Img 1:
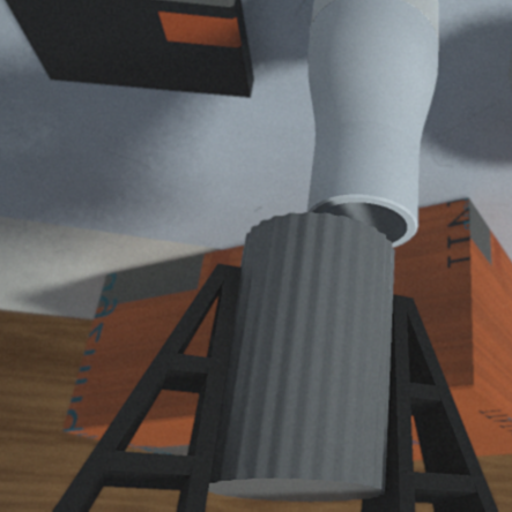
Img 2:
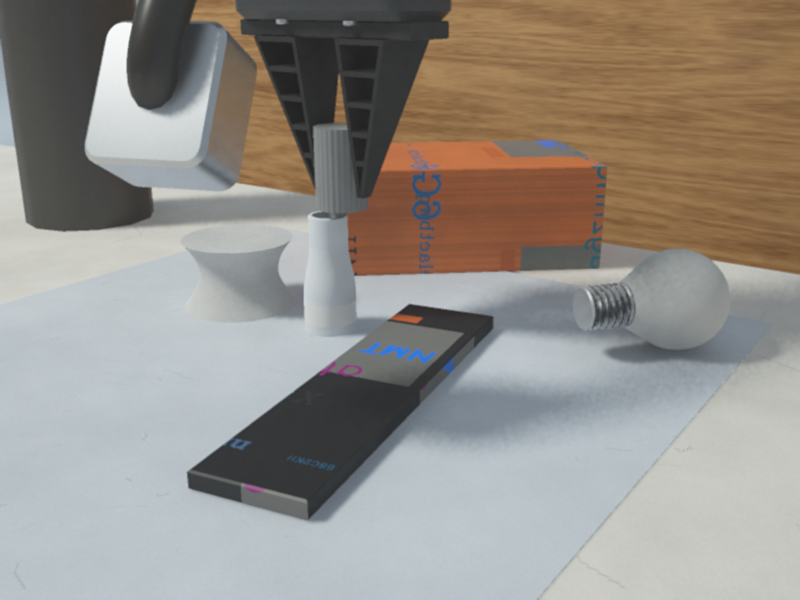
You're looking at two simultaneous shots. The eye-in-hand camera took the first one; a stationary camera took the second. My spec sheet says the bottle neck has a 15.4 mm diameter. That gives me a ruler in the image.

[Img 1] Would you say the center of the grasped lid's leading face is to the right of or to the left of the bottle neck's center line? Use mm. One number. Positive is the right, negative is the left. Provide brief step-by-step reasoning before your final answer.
Leading end at (320, 249), bottle neck at (362, 226)
Gap along the axis ≈ 3.1 mm
Pushed straight on, it lands at (322, 230)
Its miss has a component of 38.7 px to the left
Scale that way ≈ 7.26 px/mm
Offset = 38.7 / 7.26 = 5.3 mm
Answer: -5.3
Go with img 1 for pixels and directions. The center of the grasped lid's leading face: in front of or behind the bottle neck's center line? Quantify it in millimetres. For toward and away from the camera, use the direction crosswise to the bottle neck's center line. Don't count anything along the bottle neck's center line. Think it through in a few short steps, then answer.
Img 1: leading end at (320, 249), bottle neck at (362, 226)
Img 2: leading end at (342, 207), bottle neck at (327, 214)
Let g be the gap along the axis, d the offset away from img 1's camera, and s the offset to the right in img 1
s ≈ -5.3 mm
In img 1 it looks 3.7 mm out along the axis: 0.87 g + 0.49 d + 0.02 s = 3.7
In img 2 it looks 5.7 mm across the axis (right is positive): 0.52 d - 0.85 s = 5.7
Solving: g = 3.1 mm, d = 2.3 mm
Answer: behind, 2.3 mm
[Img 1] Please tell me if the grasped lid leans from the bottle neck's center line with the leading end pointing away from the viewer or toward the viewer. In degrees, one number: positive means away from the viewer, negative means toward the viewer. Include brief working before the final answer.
Leading end at (320, 249)
30 mm back along its center line: (296, 480)
If it were straight, that would be at (296, 480)
The difference has a component of 0.0 px away from the viewer
At about 1.26 px/mm, that's 0.0 / 1.26 = 0.0 mm
Its rear end leans asin(0.0 / 30) = 0° that way
Answer: 0
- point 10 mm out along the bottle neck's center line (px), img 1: (357, 292)
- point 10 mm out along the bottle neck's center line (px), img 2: (327, 189)
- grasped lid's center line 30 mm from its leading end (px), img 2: (340, 129)
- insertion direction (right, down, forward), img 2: [0.00, 0.94, 0.33]
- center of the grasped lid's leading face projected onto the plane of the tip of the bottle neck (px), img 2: (342, 215)
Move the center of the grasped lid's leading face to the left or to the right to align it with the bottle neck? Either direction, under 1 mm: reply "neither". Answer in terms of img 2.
left
